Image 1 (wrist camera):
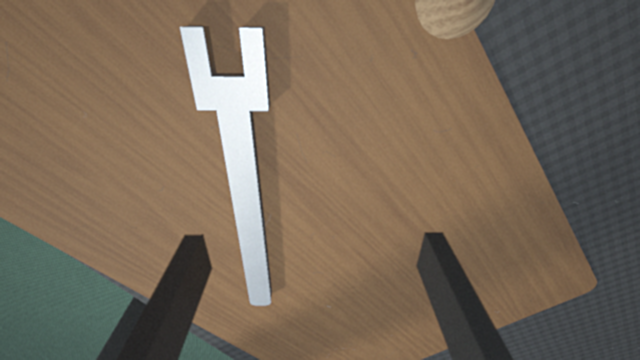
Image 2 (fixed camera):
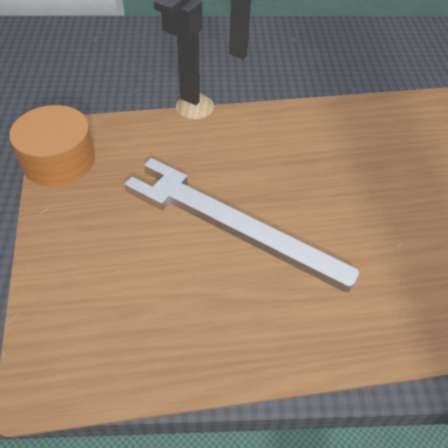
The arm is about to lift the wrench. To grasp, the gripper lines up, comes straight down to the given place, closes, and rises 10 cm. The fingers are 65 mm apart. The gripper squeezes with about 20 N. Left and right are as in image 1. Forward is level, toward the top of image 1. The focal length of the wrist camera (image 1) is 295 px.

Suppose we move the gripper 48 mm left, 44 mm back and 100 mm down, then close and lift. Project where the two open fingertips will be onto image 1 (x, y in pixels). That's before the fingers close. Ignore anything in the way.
(195, 189) and (292, 189)

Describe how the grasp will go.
It's held firmly, and lifts cleanly.
